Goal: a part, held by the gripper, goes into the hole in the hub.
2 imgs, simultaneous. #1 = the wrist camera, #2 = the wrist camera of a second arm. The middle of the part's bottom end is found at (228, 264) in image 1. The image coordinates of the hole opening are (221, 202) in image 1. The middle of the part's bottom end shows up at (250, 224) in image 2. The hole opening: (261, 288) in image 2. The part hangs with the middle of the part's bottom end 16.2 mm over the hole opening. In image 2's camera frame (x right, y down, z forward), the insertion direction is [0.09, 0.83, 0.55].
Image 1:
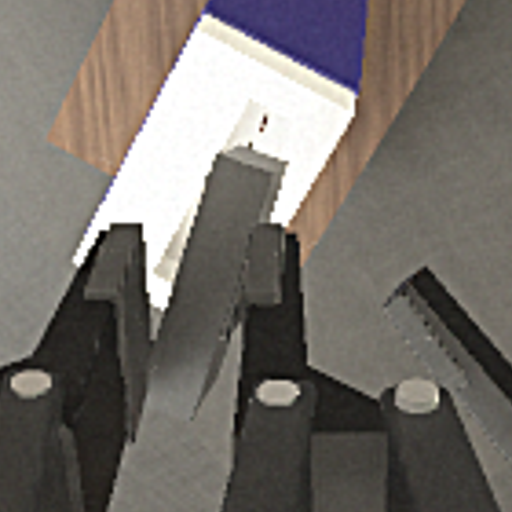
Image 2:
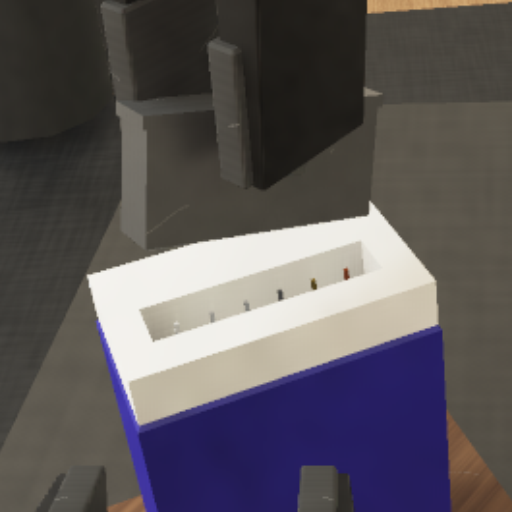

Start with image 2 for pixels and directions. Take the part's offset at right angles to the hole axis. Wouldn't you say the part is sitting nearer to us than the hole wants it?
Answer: Yes

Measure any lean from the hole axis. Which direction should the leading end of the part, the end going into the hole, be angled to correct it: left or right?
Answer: right

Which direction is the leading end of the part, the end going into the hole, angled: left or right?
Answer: left
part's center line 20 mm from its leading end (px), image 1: (202, 291)
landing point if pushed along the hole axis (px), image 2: (263, 306)
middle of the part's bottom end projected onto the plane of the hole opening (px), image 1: (241, 219)

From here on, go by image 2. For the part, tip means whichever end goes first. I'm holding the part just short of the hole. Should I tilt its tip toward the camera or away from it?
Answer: Away from the camera.
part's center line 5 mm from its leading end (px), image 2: (251, 193)

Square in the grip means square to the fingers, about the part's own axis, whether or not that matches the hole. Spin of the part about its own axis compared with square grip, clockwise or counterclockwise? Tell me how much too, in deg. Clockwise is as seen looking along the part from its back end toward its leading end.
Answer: clockwise, 18°
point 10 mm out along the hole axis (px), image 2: (254, 239)

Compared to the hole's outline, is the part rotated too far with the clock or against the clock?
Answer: against

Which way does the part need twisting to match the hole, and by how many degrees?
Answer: Clockwise, 12°
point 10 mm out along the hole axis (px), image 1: (212, 228)

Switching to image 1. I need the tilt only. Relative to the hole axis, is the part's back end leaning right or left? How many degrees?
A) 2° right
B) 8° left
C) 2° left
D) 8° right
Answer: B

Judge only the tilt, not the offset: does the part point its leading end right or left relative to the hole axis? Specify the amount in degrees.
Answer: right, 8°
